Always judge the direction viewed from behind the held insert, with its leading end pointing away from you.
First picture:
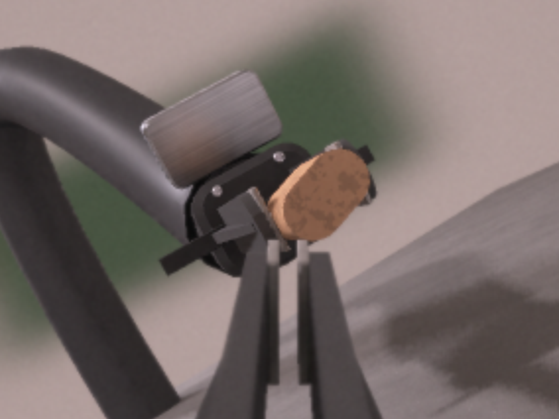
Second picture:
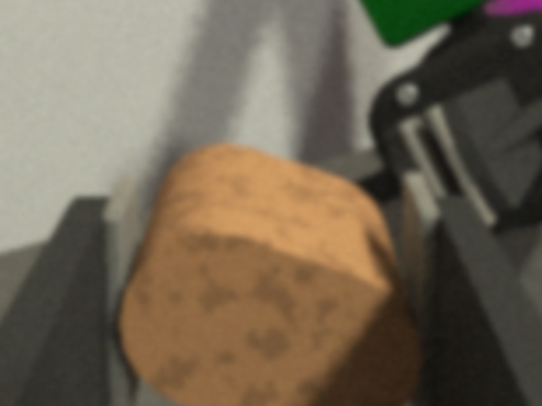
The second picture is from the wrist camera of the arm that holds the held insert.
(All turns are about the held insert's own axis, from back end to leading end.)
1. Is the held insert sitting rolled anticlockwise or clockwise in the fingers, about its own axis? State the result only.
clockwise
